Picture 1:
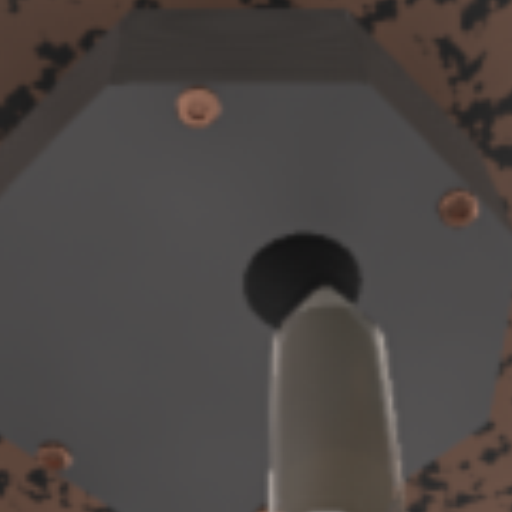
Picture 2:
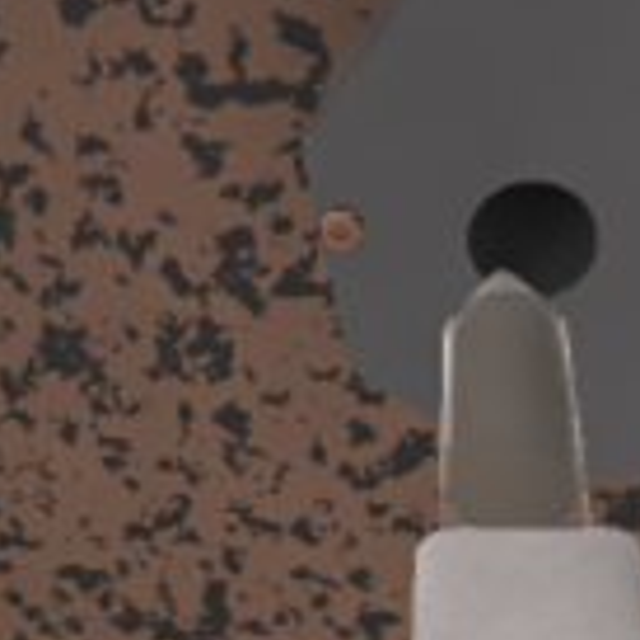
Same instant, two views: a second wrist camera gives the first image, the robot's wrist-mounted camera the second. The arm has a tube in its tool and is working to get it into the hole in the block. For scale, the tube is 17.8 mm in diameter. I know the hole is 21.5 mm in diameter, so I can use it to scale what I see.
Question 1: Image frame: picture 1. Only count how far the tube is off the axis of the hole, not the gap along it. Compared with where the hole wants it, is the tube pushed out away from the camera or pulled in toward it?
Pulled in
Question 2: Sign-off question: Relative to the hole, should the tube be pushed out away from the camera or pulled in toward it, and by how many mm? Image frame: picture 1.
Out away from the camera, 4 mm
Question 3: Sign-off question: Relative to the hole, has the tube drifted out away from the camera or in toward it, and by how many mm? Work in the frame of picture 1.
In toward the camera, 4 mm
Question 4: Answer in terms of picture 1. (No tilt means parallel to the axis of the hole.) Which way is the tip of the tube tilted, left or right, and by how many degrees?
Right, 2 degrees
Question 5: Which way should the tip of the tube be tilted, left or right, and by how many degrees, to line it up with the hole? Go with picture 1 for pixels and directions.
Left, 2 degrees
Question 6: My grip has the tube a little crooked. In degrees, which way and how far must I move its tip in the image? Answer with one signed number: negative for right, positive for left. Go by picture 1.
2°
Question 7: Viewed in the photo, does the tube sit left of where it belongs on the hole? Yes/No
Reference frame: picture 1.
No
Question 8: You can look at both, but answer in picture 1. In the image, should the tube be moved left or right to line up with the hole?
Left
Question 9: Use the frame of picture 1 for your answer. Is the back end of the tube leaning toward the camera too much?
Yes
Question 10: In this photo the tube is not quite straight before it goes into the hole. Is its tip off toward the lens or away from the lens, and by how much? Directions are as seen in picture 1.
Away from the lens, 2°
